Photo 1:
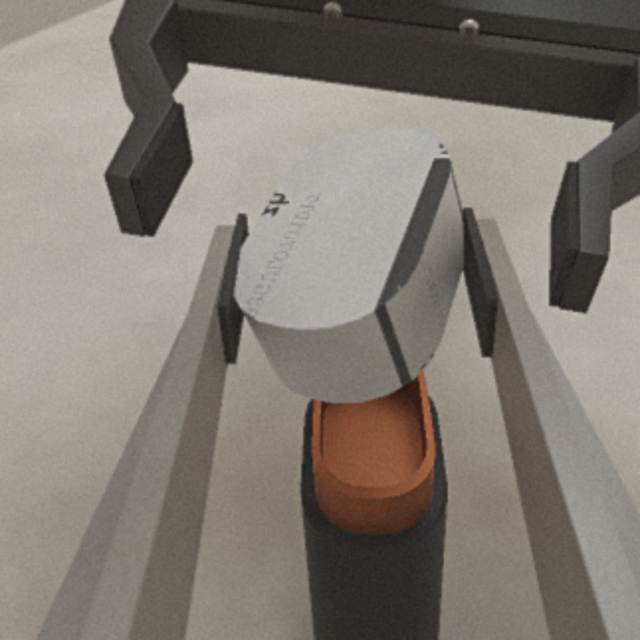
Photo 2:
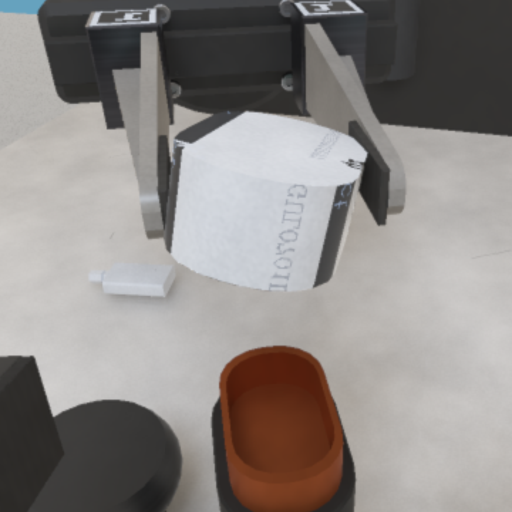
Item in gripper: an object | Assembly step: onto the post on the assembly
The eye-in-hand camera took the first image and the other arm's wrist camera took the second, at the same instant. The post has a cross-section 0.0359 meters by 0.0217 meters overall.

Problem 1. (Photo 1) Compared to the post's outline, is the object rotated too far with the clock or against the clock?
with
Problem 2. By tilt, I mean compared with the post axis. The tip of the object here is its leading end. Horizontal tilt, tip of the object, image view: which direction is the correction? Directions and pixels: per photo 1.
Left
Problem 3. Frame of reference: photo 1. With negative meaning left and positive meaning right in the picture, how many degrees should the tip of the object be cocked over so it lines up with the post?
-13°
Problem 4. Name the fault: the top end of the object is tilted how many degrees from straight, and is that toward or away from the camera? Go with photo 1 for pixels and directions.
7 degrees toward the camera
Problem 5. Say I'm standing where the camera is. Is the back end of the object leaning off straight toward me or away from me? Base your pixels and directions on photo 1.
Toward
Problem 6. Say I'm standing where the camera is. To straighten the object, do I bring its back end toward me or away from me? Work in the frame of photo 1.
Away
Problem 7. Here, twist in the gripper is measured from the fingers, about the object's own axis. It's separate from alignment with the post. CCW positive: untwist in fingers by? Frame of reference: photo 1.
+20°
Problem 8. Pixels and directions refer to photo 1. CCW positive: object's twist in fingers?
-20°
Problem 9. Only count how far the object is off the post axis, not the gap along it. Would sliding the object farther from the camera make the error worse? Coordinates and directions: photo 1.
No
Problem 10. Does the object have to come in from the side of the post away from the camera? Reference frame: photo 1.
No
